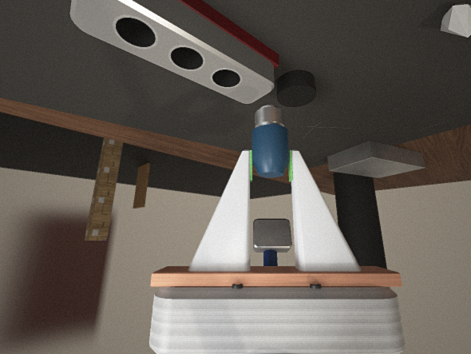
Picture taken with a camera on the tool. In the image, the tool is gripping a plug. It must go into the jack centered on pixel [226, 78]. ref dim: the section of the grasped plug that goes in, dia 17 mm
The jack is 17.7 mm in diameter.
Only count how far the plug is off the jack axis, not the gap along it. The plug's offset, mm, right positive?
26 mm

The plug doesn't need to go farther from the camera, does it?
Yes, it does.

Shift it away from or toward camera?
Away

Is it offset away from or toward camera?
Toward
